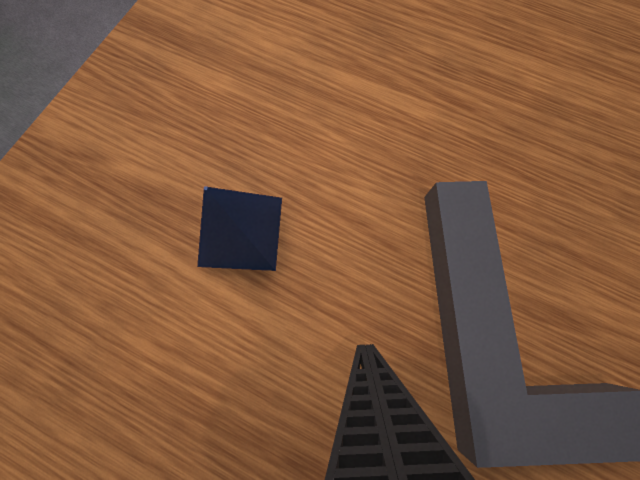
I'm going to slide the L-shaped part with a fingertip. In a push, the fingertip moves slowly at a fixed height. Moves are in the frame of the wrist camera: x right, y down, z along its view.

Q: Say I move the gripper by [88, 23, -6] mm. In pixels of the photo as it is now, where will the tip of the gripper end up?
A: [556, 405]

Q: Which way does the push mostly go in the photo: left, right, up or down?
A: right

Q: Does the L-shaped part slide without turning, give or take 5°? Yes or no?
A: No
